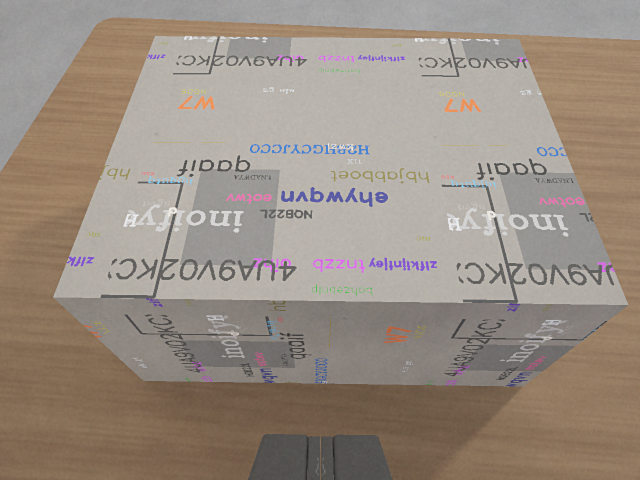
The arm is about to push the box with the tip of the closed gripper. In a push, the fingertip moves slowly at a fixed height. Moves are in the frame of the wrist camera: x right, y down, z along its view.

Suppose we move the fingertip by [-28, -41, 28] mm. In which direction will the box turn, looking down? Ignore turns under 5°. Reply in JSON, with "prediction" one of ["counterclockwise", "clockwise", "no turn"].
{"prediction": "clockwise"}

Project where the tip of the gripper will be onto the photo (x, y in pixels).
[210, 249]

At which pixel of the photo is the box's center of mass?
[334, 207]

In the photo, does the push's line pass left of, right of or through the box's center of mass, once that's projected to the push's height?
Left of it

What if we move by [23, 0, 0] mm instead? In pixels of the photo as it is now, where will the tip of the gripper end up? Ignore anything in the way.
[439, 467]

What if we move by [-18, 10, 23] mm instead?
[245, 462]
